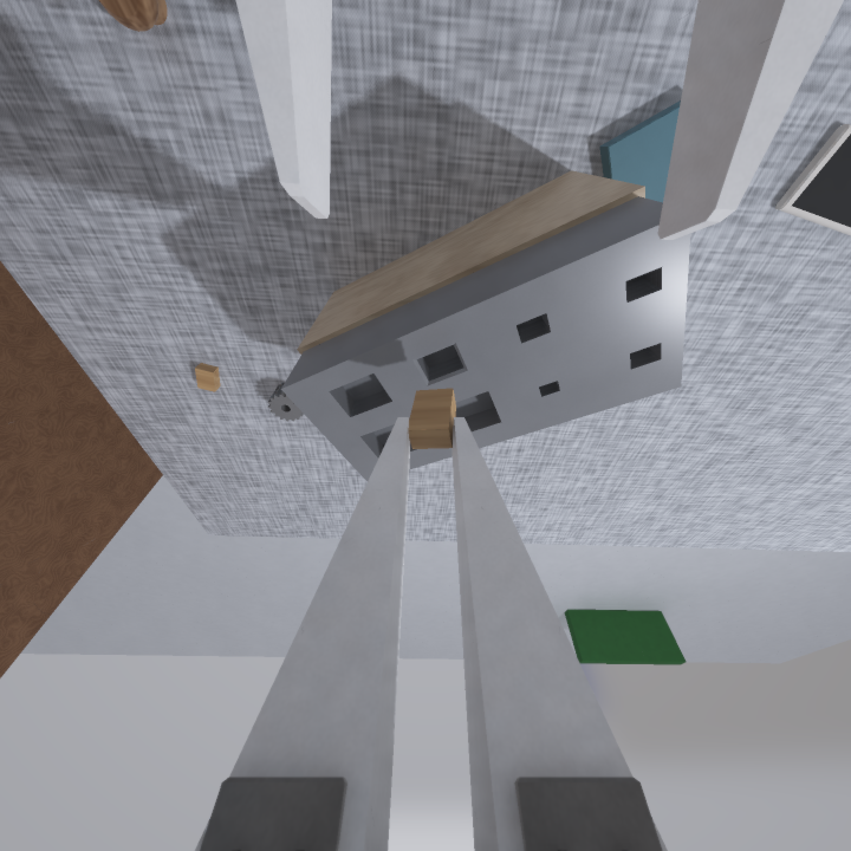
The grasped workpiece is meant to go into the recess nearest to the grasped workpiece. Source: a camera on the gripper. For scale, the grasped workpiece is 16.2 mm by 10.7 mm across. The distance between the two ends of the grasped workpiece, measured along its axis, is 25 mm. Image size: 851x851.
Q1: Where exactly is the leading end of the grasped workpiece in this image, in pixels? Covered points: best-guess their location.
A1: [436, 398]
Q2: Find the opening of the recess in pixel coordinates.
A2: [440, 365]
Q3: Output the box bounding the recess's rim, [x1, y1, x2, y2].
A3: [416, 346, 464, 382]
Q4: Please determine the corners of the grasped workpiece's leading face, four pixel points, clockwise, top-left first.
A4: [416, 390], [453, 388], [456, 406], [421, 408]
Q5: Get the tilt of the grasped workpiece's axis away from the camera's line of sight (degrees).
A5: 40
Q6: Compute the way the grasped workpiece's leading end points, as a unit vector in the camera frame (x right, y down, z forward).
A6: [0.12, -0.68, 0.72]
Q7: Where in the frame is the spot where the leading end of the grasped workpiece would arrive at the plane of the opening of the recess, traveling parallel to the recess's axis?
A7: [435, 368]
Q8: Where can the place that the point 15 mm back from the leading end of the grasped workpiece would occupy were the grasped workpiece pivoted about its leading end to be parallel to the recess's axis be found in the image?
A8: [437, 421]
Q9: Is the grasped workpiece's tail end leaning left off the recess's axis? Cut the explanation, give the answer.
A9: Yes
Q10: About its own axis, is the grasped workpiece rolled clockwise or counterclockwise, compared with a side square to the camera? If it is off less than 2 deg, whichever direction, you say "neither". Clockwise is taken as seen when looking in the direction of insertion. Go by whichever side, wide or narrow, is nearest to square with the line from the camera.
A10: Counterclockwise
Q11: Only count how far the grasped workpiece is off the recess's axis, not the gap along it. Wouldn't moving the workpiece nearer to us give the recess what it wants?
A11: Yes
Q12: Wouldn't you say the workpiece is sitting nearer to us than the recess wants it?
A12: No
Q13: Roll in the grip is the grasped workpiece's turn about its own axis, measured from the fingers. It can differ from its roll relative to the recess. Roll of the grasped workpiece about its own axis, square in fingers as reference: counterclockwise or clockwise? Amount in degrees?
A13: 10 deg counterclockwise
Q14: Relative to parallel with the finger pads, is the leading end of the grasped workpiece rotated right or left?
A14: Right
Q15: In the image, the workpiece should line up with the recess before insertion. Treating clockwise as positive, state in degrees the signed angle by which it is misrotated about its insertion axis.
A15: +15°
